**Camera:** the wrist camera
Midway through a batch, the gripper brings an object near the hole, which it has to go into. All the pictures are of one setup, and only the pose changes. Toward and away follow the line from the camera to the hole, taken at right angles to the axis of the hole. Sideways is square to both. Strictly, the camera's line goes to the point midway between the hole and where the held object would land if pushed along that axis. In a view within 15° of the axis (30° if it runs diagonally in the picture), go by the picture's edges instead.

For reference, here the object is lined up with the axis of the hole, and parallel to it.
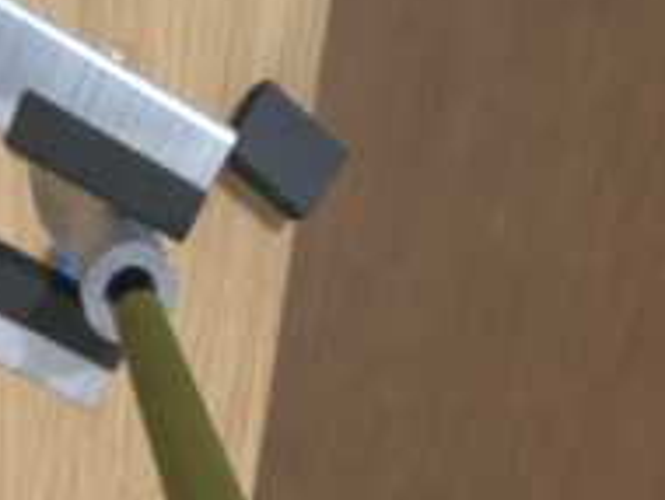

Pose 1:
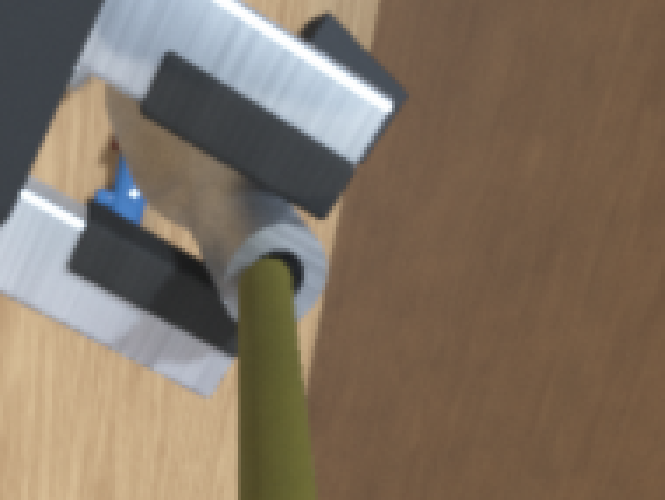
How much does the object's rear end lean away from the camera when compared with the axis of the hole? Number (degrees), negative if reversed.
-7

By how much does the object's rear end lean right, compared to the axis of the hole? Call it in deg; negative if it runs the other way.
-8
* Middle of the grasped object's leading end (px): [265, 285]

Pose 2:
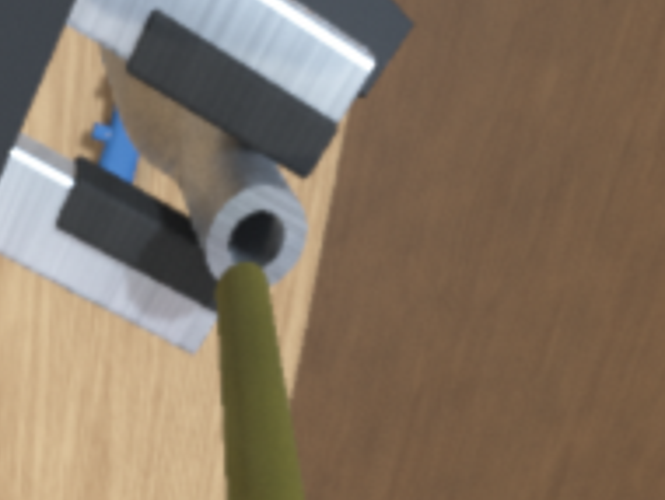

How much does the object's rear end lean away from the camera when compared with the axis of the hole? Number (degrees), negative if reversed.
-8

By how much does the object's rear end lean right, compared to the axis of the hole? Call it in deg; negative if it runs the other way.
-5
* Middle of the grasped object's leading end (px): [242, 289]

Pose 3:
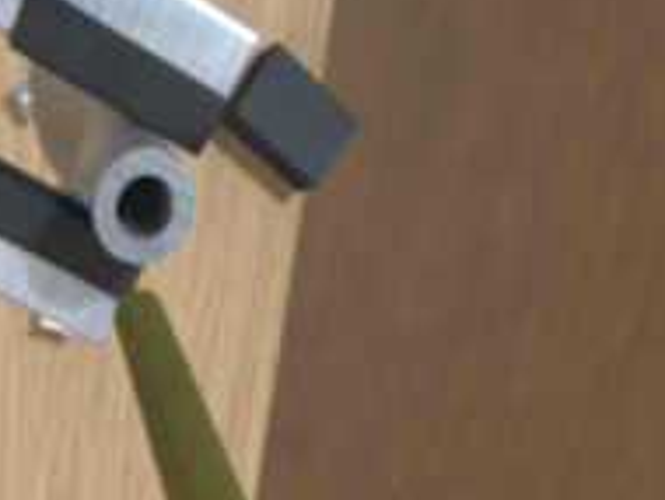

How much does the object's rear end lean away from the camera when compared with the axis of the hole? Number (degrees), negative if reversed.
0

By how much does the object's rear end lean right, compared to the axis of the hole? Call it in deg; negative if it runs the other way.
0
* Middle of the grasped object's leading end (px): [138, 315]

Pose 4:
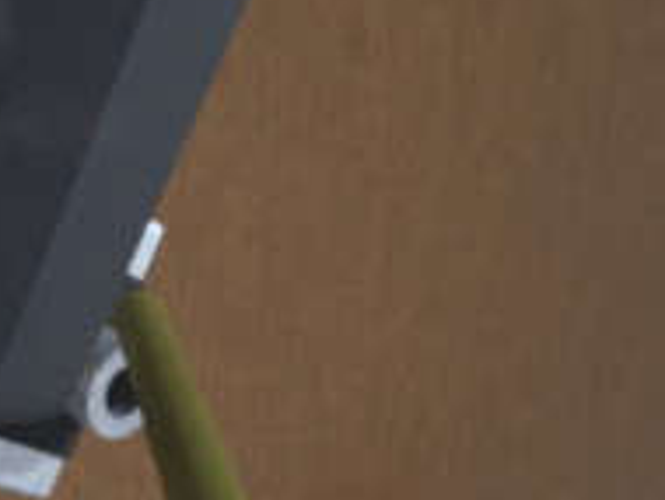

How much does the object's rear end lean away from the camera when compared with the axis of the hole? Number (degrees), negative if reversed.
-29

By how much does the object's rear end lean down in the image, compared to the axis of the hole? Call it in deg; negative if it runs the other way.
14
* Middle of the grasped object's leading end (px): [138, 316]

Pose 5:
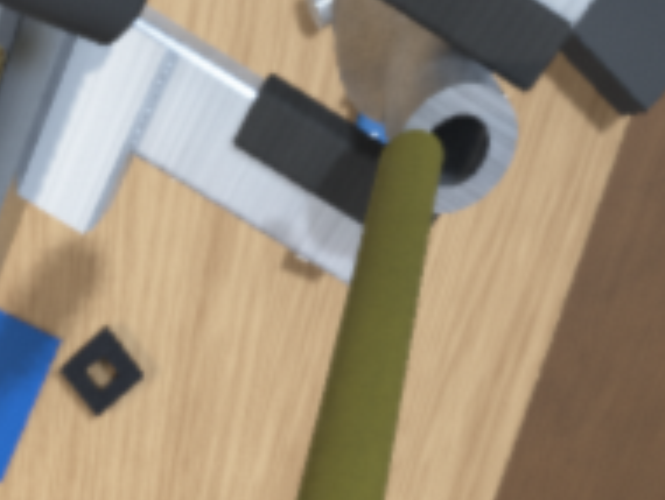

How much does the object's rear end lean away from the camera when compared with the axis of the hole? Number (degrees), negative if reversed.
4

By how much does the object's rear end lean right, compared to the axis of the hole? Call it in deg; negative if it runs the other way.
-11
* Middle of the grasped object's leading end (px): [410, 161]

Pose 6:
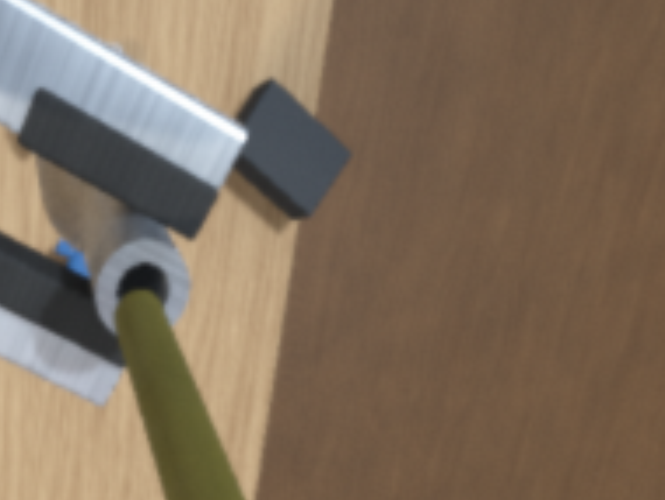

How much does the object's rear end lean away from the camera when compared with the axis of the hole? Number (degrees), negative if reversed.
0

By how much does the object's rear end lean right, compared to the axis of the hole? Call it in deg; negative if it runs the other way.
0
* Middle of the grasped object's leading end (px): [138, 316]

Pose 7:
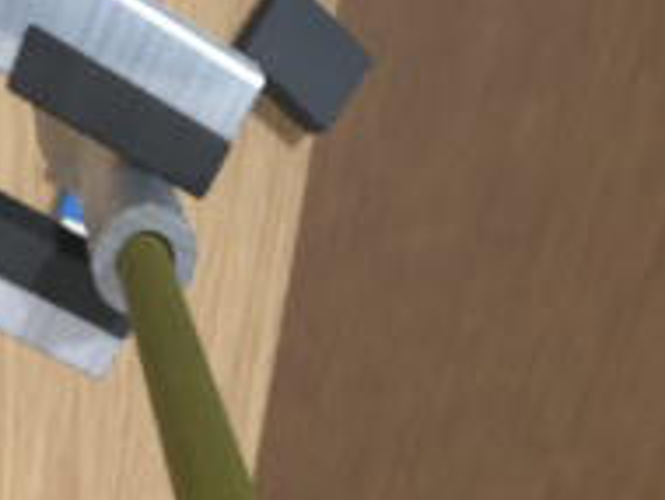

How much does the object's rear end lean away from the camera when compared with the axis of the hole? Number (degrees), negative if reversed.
0

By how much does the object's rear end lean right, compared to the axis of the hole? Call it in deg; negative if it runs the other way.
0
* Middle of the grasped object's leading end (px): [142, 262]
